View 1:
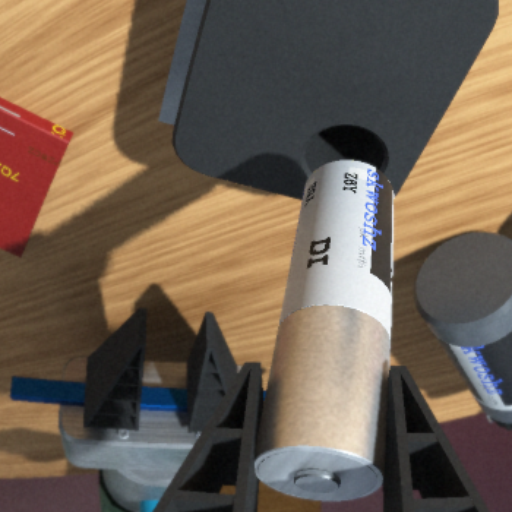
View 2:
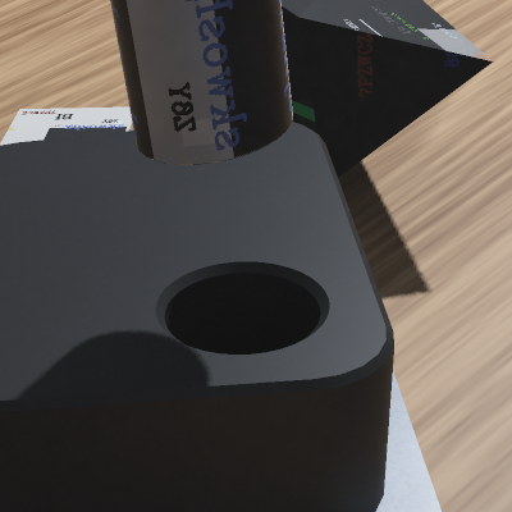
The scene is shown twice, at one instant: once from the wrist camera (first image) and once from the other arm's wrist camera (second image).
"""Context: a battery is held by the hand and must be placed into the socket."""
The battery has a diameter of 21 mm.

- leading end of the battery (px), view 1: [348, 195]
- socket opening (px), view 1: [344, 159]
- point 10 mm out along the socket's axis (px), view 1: [345, 184]
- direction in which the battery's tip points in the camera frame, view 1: [0.12, -0.63, 0.77]
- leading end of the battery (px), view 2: [213, 131]
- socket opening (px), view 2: [241, 305]
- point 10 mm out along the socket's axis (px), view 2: [240, 244]
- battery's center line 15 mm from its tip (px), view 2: [198, 24]
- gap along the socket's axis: 23 mm
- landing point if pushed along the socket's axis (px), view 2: [217, 276]
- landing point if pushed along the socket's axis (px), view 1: [347, 134]
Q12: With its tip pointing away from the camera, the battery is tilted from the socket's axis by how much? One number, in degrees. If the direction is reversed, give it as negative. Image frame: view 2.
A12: -1.3
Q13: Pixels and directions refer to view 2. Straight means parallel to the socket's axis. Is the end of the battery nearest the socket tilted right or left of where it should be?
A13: right
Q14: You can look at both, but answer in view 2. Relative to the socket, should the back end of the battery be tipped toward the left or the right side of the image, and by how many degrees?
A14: Toward the right side, 6.0 degrees
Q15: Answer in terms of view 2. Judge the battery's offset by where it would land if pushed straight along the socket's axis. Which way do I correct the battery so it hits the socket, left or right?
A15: right
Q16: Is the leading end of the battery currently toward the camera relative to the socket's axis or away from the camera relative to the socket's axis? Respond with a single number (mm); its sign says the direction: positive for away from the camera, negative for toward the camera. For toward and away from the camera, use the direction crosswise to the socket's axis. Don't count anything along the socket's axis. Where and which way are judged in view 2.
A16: 8
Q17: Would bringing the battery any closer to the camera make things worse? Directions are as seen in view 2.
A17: No
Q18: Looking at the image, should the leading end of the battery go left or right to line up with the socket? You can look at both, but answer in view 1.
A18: left
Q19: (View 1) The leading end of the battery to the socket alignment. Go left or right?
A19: left
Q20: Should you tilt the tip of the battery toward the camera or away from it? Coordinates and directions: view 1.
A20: toward
